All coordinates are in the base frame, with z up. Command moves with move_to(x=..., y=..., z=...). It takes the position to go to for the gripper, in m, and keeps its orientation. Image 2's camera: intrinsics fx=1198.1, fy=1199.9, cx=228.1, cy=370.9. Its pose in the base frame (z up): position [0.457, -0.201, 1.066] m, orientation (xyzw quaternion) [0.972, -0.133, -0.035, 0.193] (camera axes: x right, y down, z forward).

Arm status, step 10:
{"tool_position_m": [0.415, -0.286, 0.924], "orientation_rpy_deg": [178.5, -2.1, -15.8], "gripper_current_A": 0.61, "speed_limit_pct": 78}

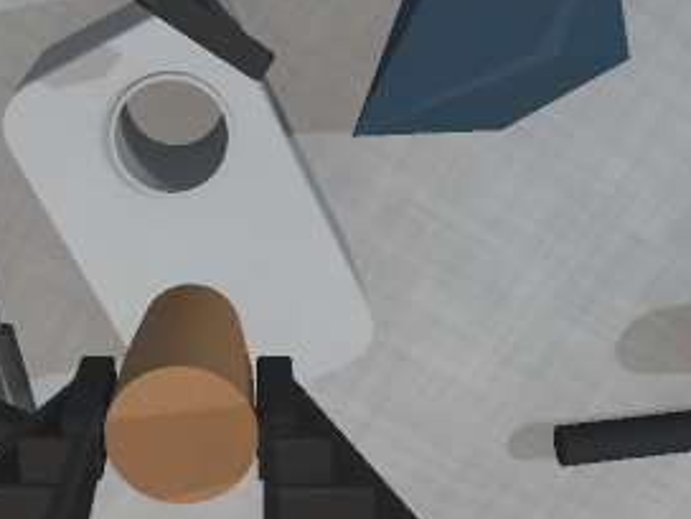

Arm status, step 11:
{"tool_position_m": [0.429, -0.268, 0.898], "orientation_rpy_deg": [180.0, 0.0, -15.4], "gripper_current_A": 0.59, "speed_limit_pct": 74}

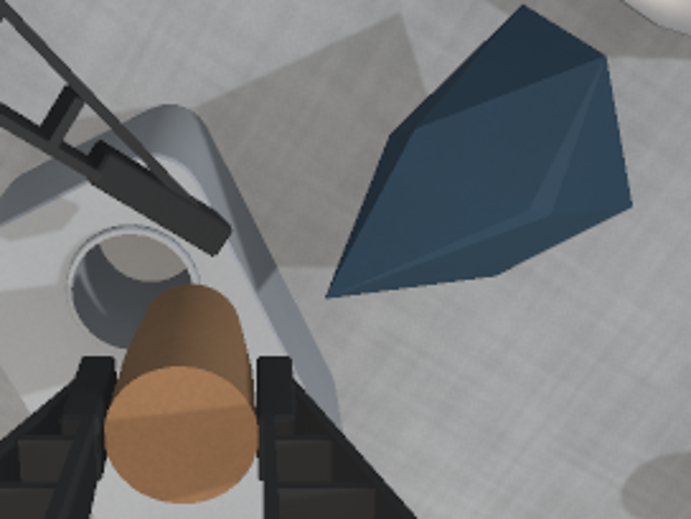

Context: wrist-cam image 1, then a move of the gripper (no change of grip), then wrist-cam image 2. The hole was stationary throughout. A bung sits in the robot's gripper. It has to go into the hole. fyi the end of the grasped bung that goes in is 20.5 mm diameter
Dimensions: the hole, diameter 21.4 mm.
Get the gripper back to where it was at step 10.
move_to(x=0.415, y=-0.286, z=0.924)
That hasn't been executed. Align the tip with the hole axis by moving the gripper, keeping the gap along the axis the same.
move_to(x=0.420, y=-0.262, z=0.898)
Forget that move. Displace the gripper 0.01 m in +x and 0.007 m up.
move_to(x=0.439, y=-0.268, z=0.905)
